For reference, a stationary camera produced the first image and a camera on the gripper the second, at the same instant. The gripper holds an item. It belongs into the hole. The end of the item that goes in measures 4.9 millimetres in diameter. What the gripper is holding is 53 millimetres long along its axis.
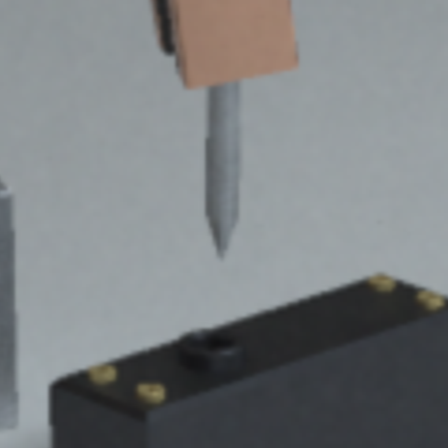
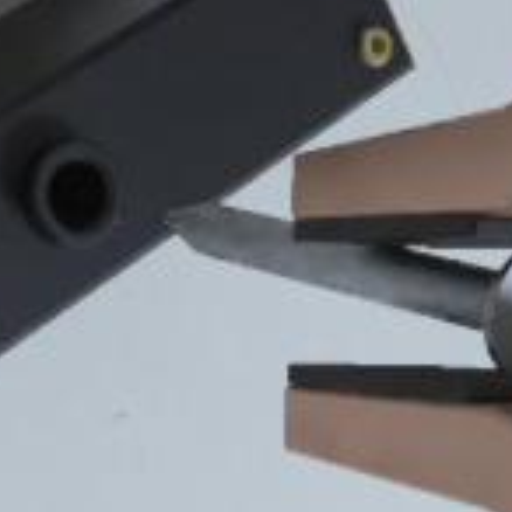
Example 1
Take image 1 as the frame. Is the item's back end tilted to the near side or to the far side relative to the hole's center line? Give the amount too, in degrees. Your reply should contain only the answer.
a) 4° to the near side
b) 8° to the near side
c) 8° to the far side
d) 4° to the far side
b
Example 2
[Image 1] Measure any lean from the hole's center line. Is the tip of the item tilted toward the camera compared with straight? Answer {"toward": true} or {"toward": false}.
{"toward": false}
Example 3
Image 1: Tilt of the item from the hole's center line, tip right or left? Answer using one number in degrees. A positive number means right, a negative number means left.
-1
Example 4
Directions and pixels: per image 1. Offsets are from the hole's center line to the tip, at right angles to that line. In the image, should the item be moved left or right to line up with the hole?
Left
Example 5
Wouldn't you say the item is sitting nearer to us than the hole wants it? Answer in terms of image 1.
Yes
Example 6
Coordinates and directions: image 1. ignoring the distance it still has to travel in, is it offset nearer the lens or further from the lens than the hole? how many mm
nearer the lens, 2.2 mm
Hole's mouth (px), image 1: [211, 340]
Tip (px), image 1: [221, 258]
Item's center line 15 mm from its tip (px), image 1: [223, 164]
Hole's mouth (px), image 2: [81, 193]
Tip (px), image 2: [165, 218]
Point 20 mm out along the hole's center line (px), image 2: [196, 189]
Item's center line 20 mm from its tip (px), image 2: [288, 249]
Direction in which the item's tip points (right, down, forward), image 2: [-0.56, -0.16, 0.82]
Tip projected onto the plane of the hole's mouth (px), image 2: [89, 219]
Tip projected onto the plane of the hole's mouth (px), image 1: [221, 345]
